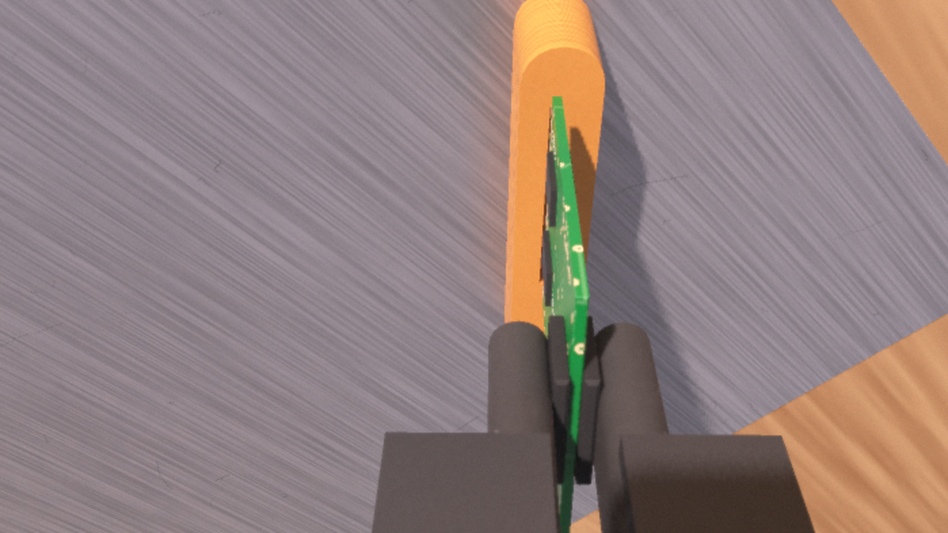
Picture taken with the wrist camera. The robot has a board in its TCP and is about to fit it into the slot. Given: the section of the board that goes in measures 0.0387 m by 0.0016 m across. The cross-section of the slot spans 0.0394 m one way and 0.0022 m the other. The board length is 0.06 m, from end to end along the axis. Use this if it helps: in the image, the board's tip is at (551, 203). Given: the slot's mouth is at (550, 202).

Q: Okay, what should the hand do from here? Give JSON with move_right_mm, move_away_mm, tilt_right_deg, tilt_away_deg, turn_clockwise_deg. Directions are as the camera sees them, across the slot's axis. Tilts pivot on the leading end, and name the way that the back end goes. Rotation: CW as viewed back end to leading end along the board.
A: {"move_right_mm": -0.2, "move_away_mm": 6.2, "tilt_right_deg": 1, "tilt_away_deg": 9, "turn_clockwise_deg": 0}
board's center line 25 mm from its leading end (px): (558, 280)
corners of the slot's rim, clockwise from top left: (550, 107), (563, 107), (550, 284), (539, 284)
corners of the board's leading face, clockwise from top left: (552, 95), (561, 96), (550, 298), (542, 298)
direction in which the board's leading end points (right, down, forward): [-0.04, -0.59, 0.80]
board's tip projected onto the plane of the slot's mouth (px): (547, 174)
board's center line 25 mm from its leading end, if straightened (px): (563, 301)
